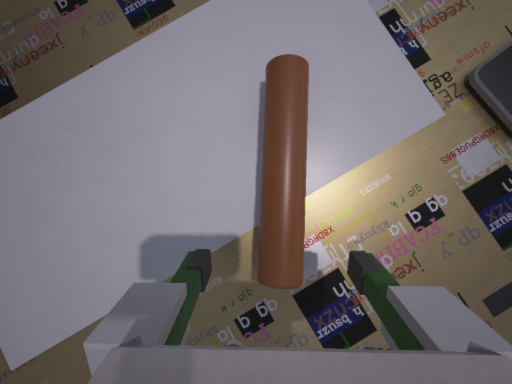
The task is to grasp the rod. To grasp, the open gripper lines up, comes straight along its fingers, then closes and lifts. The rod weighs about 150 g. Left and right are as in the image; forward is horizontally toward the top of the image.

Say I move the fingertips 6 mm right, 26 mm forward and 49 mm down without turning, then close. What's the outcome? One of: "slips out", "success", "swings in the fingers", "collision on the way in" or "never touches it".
success
